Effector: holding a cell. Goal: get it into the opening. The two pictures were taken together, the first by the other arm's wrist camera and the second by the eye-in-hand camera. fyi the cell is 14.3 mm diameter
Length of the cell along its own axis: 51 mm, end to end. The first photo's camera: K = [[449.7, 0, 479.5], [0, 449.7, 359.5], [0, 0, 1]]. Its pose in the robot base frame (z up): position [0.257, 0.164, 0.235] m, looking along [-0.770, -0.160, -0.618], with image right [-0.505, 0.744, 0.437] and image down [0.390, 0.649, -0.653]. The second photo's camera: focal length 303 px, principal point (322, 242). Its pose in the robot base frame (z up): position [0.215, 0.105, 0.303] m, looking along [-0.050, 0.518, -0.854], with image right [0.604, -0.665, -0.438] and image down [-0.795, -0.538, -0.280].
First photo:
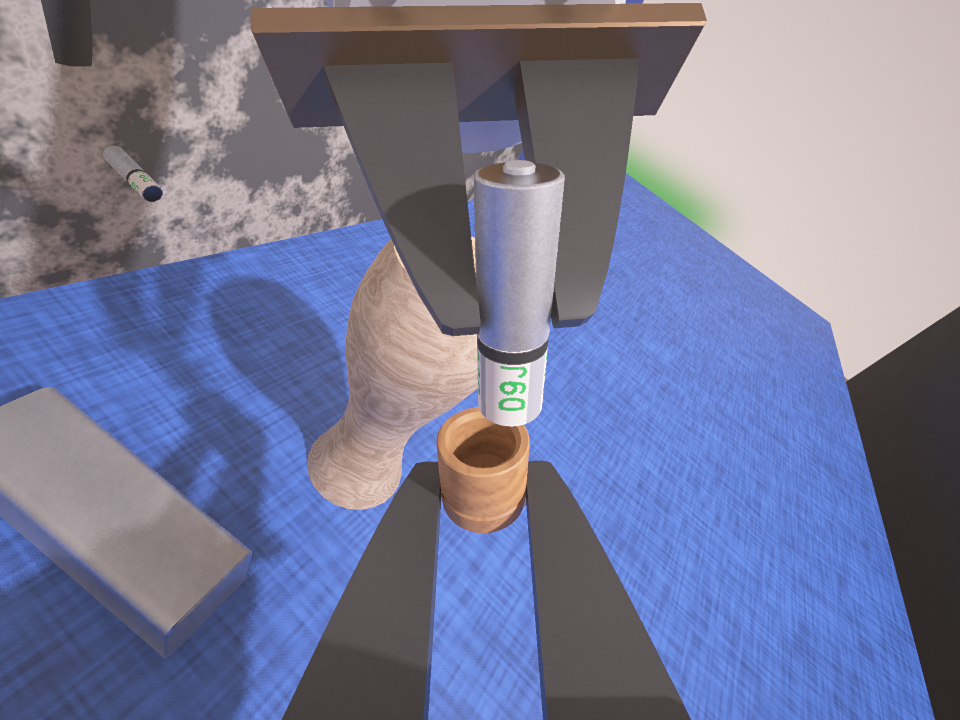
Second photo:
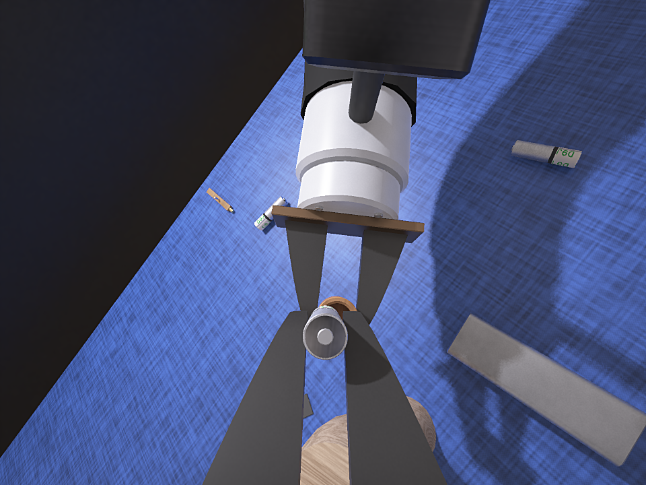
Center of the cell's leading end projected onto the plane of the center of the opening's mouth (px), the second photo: (325, 318)
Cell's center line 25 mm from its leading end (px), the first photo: (513, 309)
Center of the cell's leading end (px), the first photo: (509, 404)

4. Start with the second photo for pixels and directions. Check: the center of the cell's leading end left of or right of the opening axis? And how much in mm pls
Left, 6.2 mm

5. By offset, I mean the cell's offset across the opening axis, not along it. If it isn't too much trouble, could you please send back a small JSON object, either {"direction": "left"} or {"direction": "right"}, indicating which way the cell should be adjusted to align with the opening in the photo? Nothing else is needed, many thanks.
{"direction": "right"}
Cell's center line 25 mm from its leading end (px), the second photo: (325, 327)

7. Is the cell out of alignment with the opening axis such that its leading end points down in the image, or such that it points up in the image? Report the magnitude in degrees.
Down, 0.1°
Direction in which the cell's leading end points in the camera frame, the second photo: [0.01, 0.16, 0.99]

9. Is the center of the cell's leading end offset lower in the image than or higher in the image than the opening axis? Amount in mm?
Higher, 0.2 mm
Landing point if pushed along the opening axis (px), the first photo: (508, 436)
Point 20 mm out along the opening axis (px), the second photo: (338, 323)
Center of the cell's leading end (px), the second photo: (325, 320)
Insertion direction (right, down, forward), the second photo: [0.01, 0.15, 0.99]
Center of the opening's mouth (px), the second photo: (337, 319)
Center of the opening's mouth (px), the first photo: (482, 438)
